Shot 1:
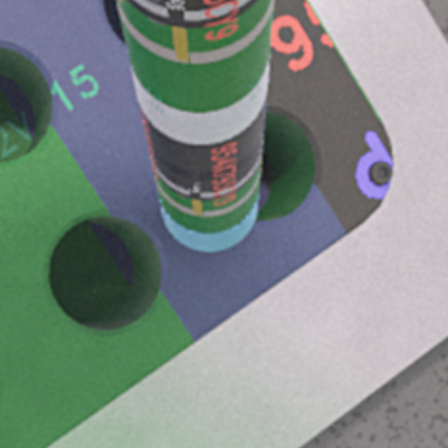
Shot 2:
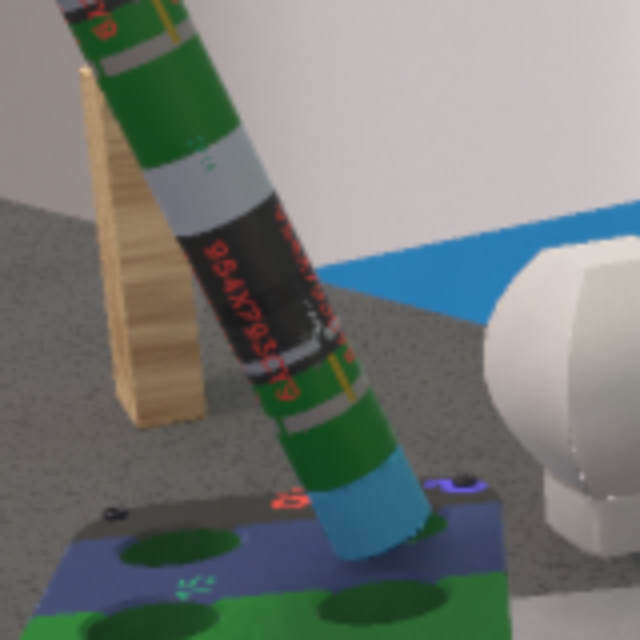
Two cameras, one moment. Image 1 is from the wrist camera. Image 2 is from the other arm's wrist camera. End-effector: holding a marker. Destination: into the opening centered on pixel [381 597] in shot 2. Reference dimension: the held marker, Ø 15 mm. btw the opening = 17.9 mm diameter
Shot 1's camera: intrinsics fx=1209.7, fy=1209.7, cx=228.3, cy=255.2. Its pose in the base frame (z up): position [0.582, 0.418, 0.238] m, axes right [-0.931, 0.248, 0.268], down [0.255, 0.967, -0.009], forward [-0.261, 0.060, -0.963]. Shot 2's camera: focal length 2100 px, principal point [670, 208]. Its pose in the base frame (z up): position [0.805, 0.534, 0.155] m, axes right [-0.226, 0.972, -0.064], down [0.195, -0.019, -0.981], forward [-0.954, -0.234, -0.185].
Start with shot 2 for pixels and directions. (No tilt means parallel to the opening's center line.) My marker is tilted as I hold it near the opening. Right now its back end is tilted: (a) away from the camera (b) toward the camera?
b
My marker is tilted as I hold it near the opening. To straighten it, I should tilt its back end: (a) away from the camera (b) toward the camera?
a
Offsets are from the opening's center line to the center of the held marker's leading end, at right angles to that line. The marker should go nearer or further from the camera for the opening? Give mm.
Nearer, 18.9 mm.
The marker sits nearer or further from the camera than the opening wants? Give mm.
Further, 18.9 mm.
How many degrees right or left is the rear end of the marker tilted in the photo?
19.4° left.
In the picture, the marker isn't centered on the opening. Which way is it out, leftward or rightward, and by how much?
Rightward, 1.4 mm
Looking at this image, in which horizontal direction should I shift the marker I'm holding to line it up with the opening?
To the left.
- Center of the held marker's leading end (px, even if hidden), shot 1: [209, 206]
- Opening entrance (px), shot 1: [106, 273]
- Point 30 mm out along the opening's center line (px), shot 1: [145, 274]
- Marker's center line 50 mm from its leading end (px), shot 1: [202, 92]
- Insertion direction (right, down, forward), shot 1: [-0.27, 0.01, 0.96]
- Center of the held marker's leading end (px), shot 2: [385, 535]
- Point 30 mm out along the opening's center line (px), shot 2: [361, 385]
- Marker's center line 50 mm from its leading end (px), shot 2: [235, 233]
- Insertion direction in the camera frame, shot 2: [0.06, 0.98, 0.19]
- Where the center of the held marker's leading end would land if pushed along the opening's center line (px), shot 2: [387, 550]
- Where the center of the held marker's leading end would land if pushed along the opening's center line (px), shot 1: [205, 207]
